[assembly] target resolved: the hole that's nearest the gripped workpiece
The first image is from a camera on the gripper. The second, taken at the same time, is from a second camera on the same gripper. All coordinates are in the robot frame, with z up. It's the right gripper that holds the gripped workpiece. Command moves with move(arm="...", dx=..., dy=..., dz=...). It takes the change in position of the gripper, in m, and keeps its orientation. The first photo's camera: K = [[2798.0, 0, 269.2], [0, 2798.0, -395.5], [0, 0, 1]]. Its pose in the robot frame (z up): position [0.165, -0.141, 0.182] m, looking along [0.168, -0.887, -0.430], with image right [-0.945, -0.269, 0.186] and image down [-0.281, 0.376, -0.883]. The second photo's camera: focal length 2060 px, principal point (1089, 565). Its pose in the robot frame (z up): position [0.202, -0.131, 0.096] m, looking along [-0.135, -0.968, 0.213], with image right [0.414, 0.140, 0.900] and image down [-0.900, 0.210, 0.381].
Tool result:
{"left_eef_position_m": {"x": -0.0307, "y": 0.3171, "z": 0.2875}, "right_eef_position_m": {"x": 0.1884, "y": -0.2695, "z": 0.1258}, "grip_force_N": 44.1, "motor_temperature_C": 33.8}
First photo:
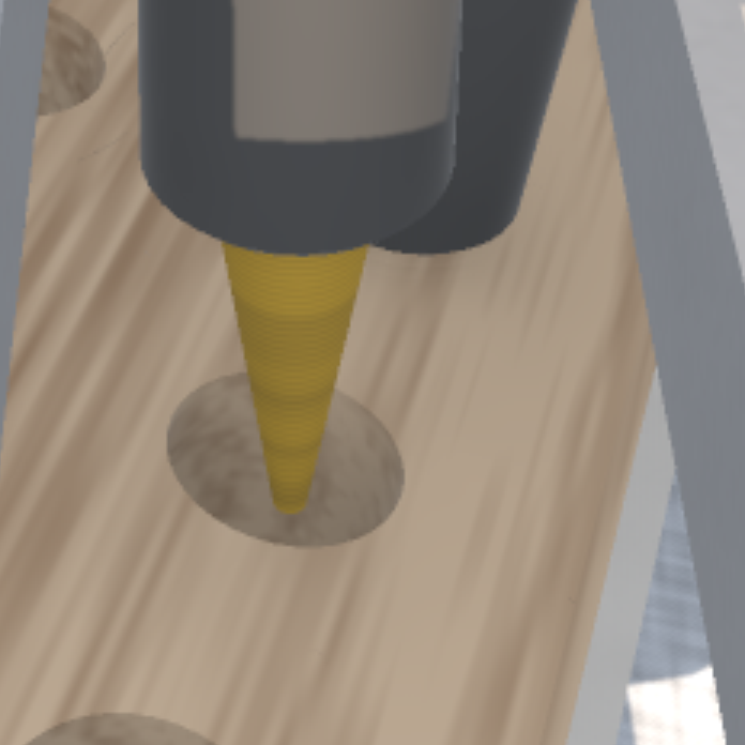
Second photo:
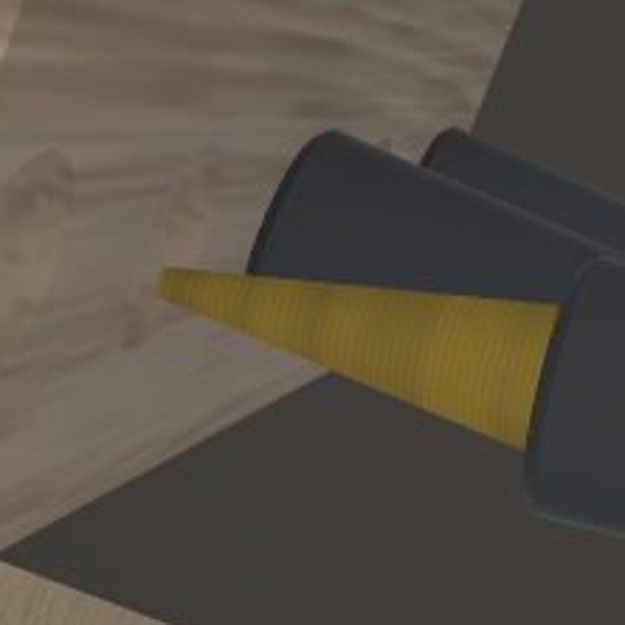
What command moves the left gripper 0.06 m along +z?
move(arm="left", dx=0.0000, dy=0.0000, dz=0.0600)
